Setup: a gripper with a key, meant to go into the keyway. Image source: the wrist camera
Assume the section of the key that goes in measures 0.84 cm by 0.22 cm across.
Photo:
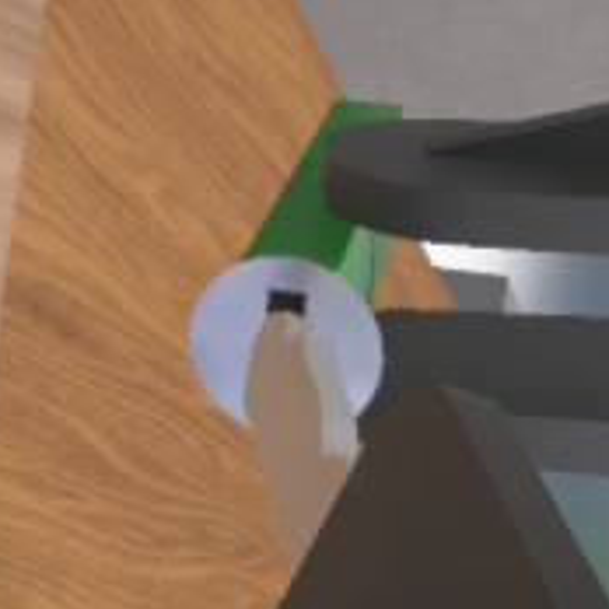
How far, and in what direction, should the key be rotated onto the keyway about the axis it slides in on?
21 degrees counterclockwise
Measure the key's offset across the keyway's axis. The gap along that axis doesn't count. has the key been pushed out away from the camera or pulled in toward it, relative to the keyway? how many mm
pulled in toward the camera, 3.7 mm
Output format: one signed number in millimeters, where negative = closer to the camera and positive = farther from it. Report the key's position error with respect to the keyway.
-3.7
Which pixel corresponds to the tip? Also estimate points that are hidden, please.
[274, 333]
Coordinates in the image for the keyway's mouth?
[284, 347]
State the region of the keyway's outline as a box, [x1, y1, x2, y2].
[261, 288, 307, 406]
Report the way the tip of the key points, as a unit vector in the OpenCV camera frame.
[-0.01, -0.34, 0.94]
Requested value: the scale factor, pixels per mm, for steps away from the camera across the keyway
12.2
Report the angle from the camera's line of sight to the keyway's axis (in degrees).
25
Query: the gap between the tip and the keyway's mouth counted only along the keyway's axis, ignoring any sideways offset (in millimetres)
6.4
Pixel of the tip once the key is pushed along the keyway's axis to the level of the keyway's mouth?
[289, 300]
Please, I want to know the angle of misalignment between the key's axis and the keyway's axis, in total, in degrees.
21
